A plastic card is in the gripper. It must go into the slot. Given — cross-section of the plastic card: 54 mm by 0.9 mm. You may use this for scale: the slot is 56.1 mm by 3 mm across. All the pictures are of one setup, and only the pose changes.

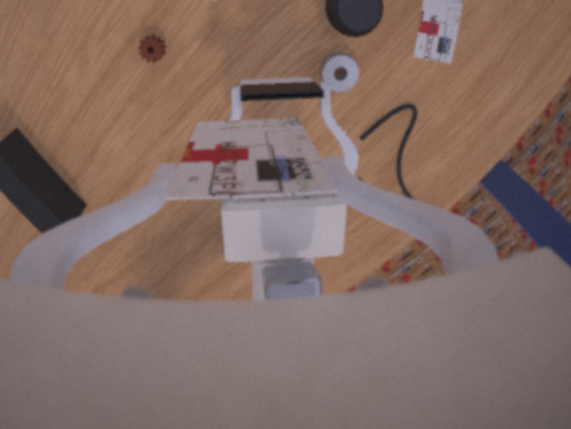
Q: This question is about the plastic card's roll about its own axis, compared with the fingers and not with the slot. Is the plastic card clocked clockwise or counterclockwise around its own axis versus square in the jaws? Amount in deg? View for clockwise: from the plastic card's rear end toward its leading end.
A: 0 degrees
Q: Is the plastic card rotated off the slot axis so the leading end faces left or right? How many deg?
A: 0 degrees
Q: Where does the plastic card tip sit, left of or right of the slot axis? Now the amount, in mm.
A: Left, 25.1 mm

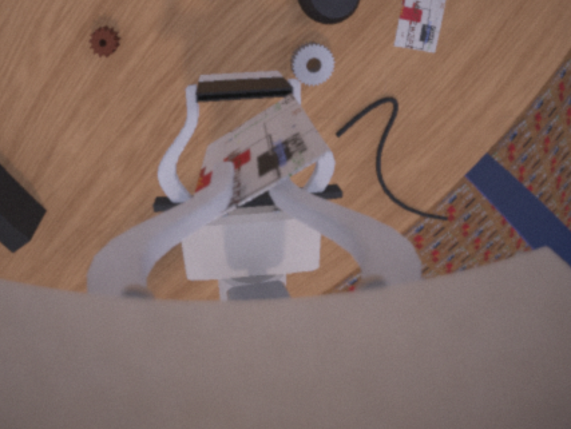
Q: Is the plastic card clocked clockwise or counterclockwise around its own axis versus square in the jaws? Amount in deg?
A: Counterclockwise, 30 degrees
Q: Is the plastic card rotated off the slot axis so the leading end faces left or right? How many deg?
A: Right, 3 degrees

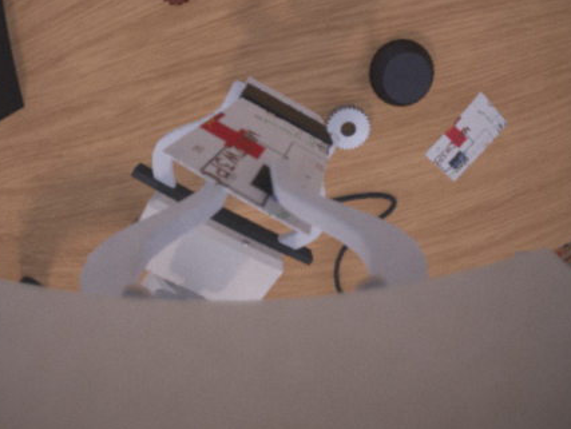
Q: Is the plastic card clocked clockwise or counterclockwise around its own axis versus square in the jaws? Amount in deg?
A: Clockwise, 28 degrees
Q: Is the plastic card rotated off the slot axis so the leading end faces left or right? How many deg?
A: Right, 13 degrees
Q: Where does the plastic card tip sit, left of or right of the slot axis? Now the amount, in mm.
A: Left, 0.7 mm

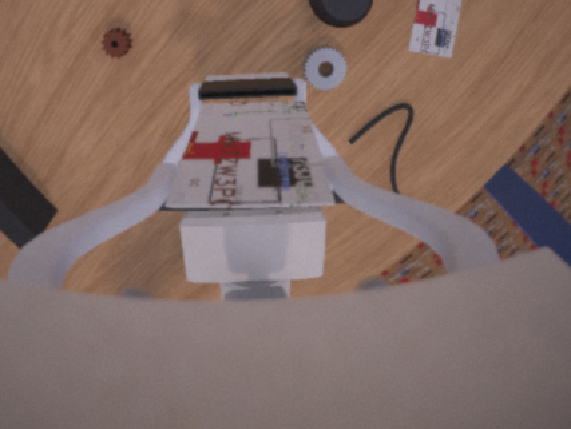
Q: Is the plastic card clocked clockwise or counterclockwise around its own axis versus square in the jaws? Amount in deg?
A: 0 degrees
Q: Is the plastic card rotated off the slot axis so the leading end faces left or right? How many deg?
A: Right, 2 degrees
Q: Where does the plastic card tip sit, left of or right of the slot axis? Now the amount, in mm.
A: Right, 2.7 mm
